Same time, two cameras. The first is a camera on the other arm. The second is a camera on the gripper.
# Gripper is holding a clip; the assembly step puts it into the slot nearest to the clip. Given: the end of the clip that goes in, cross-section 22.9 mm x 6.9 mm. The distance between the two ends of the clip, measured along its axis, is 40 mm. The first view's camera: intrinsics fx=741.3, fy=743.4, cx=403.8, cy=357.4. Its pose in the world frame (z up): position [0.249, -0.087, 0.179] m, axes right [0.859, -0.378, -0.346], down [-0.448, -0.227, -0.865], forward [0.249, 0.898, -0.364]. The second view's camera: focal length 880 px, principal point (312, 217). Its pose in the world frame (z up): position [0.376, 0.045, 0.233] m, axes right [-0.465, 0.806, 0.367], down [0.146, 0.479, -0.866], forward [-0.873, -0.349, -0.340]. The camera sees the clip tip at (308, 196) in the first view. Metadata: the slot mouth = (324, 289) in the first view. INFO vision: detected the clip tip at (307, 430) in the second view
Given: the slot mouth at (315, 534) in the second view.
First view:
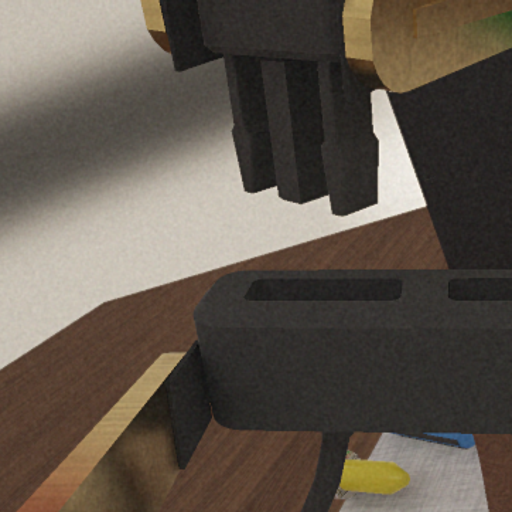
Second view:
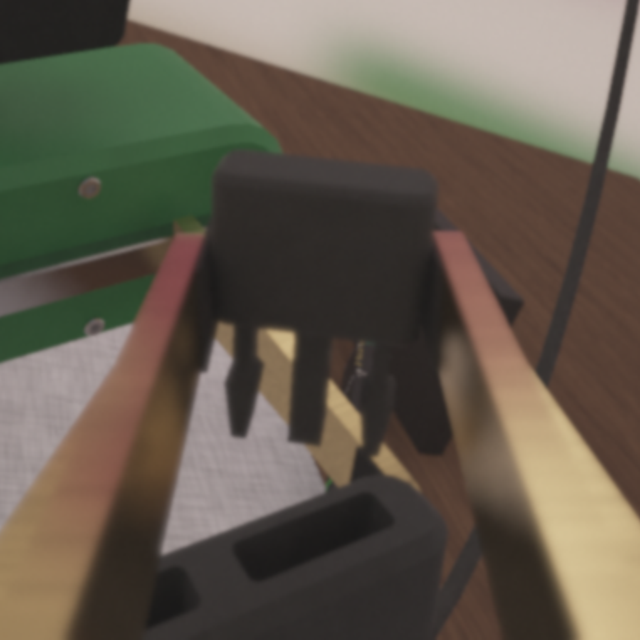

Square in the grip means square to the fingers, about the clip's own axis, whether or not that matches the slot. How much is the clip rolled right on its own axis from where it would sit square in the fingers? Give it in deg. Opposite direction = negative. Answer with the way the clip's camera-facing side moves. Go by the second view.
-7
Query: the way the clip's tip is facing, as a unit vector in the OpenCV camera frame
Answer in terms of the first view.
[0.05, 0.87, 0.49]
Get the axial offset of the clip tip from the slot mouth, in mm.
15.9 mm
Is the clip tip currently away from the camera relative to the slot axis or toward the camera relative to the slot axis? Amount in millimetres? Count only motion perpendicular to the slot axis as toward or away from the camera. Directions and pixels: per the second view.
away, 3.5 mm
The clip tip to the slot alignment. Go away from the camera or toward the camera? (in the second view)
toward
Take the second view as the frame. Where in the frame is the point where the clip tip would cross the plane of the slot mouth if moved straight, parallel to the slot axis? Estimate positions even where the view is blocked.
(302, 515)
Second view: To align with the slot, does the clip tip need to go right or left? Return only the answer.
right
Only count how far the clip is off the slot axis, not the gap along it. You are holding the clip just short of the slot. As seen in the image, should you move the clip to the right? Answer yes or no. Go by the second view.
Yes
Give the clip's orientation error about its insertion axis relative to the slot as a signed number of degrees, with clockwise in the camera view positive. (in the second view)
37°
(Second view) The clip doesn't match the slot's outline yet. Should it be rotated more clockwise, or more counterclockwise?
It should be rotated more counterclockwise.
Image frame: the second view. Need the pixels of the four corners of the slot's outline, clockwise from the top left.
(228, 544), (369, 489), (399, 523), (253, 585)
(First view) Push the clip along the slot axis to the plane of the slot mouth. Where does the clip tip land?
(319, 300)
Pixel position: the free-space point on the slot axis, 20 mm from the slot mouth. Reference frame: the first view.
(312, 159)
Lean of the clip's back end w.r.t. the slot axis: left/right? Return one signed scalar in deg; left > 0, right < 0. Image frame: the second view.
-1
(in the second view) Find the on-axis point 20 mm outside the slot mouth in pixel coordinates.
(321, 423)
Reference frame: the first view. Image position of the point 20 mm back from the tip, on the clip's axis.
(291, 40)
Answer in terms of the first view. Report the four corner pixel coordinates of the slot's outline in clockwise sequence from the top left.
(254, 278), (404, 278), (400, 300), (241, 300)
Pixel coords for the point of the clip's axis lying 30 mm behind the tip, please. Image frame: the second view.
(321, 241)
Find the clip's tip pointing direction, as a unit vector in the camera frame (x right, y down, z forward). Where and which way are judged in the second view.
[-0.06, 0.89, 0.44]
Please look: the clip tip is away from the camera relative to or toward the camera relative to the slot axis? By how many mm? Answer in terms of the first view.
toward, 3.8 mm
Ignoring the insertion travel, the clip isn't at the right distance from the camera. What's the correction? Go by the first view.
Move it farther from the camera.
